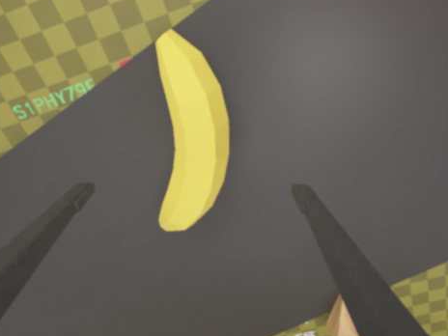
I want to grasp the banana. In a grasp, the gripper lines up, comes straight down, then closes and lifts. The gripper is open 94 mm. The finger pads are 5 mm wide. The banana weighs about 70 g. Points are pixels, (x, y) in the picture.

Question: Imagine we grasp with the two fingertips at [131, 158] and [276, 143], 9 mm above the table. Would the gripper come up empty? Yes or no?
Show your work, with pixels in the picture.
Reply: Way in: clear.
The fingers overlap it by 20 mm from their tips.
Width at the pads: 34 mm
Once gripped, the pads press on it about 5° from head-on.
Weight: about 70 g
Center of mass: [193, 149], 10 mm horizontally from the middle of where it's gripped
The pads can hold that.
Answer: No
